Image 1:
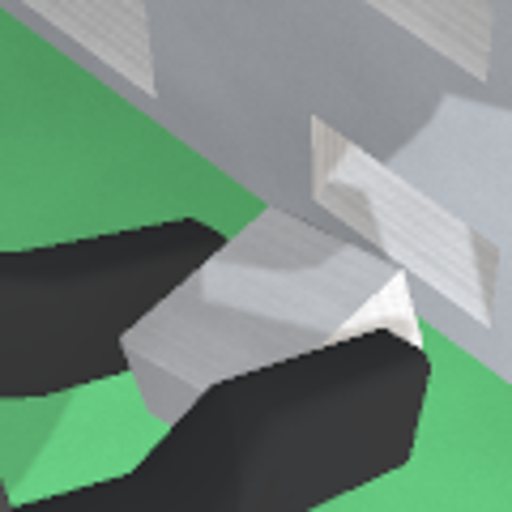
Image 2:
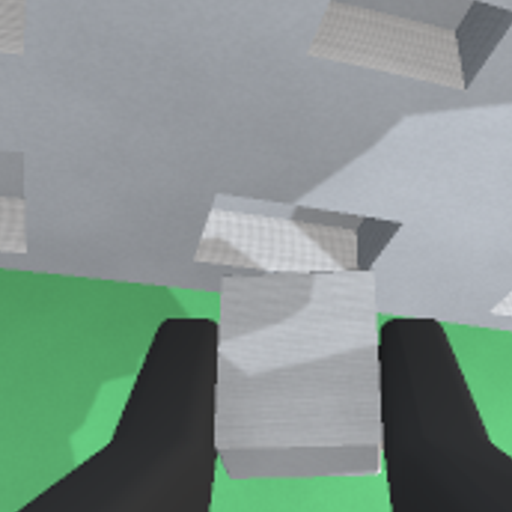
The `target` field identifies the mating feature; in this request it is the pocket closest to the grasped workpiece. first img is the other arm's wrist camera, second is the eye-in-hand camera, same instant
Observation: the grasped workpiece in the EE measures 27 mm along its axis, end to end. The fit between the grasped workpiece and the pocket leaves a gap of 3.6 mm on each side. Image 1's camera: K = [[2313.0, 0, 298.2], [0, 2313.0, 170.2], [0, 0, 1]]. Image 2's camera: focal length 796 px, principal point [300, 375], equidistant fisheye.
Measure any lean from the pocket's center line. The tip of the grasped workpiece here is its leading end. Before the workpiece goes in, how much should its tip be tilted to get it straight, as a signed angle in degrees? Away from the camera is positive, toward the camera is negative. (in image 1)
-3.6°
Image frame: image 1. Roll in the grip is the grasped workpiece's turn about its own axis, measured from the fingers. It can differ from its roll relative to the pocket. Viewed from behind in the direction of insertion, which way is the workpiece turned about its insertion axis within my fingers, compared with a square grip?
Anticlockwise
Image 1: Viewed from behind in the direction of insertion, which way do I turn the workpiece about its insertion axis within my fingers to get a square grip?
Clockwise
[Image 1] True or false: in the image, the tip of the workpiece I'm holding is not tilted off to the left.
True
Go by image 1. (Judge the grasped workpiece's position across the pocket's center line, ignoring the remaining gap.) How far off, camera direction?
2 mm too close to the camera.
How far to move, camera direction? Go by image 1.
2 mm away from the camera.
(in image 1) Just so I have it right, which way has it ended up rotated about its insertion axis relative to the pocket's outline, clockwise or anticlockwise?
Anticlockwise
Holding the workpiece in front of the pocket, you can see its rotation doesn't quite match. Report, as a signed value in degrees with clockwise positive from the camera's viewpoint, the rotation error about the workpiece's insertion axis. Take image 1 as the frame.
-20.6 degrees
